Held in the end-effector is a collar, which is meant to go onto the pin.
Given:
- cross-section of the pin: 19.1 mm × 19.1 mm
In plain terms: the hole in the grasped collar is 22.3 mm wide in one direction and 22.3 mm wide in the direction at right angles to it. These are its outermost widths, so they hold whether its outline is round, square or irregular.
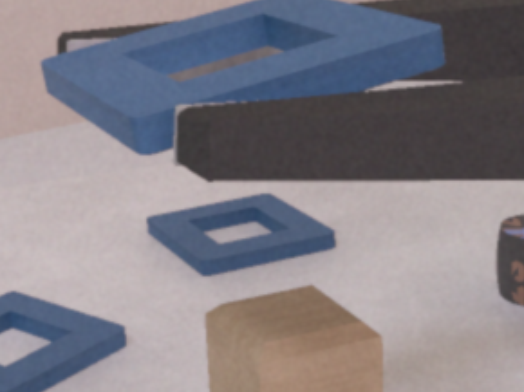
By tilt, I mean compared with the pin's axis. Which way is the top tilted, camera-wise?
Toward the camera.
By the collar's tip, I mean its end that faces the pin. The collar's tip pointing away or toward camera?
away
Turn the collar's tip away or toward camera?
toward
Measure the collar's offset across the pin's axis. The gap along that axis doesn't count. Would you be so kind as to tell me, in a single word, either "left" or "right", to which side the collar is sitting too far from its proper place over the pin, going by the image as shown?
left
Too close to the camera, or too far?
Too close.
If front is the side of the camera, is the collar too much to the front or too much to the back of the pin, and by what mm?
Too much to the front, 3 mm.
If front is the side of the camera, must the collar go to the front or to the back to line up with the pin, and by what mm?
To the back, 3 mm.
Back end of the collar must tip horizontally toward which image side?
Right
